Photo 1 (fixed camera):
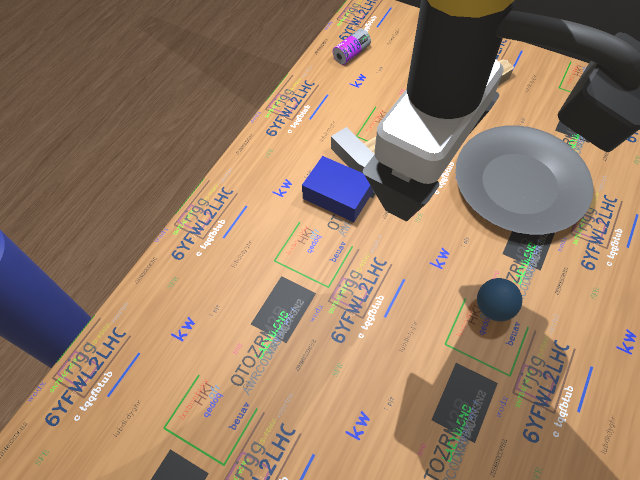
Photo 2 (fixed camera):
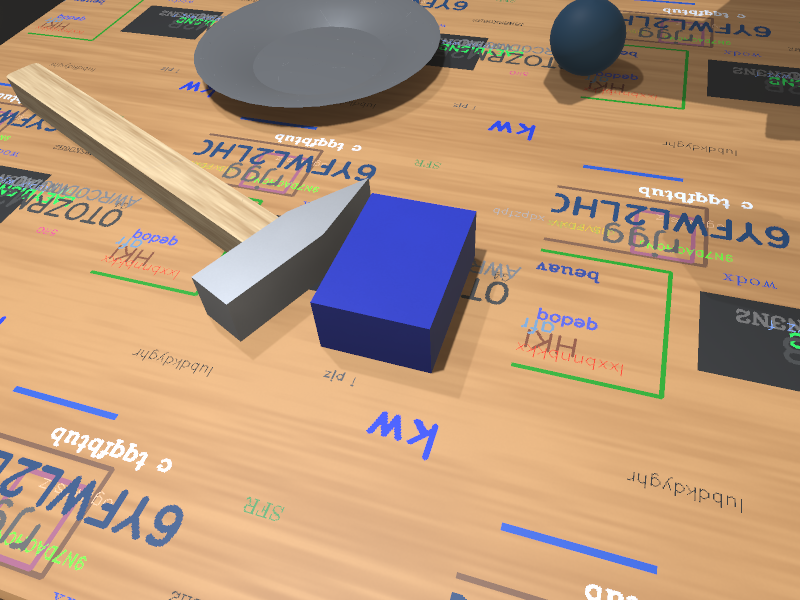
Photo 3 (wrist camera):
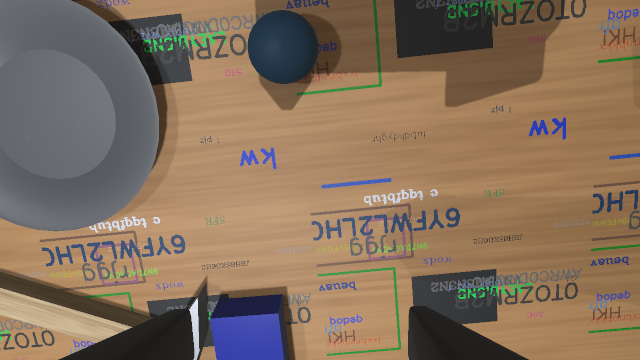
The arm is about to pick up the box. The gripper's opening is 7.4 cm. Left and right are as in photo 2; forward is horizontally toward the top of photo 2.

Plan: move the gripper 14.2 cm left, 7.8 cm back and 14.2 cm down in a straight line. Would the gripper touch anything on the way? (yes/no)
yes
